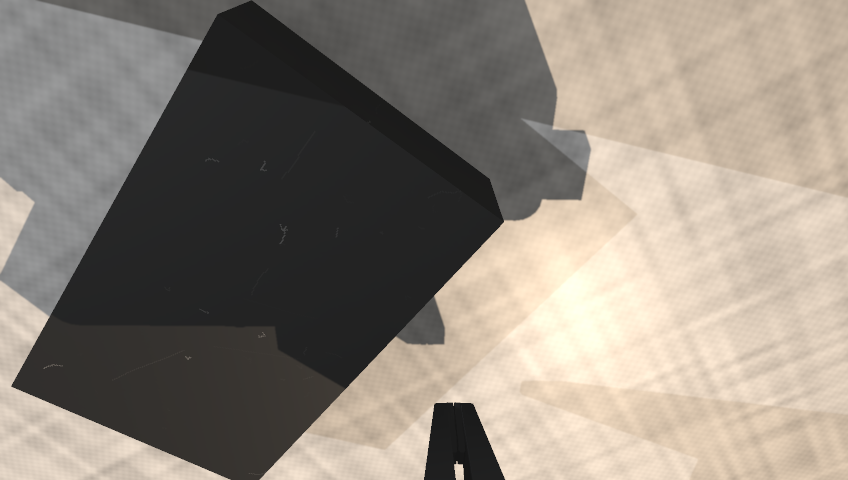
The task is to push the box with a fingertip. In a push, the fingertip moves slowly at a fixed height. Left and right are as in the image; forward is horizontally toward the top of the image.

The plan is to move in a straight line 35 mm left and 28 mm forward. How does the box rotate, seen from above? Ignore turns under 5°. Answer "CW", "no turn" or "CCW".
no turn

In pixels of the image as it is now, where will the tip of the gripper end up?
[295, 319]

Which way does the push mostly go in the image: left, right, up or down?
left

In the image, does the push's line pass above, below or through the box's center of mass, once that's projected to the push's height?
Through it
